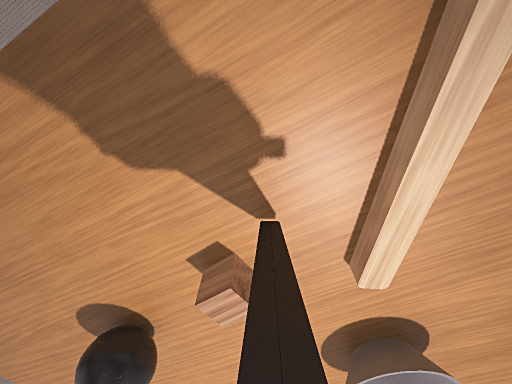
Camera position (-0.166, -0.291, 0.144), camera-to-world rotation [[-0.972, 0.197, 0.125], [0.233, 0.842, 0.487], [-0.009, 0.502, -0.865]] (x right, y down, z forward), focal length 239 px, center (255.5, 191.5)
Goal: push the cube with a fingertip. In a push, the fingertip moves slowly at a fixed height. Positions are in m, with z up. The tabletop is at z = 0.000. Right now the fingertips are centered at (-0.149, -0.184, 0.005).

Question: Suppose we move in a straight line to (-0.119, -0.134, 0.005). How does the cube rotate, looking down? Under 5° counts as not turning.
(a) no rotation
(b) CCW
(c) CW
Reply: c
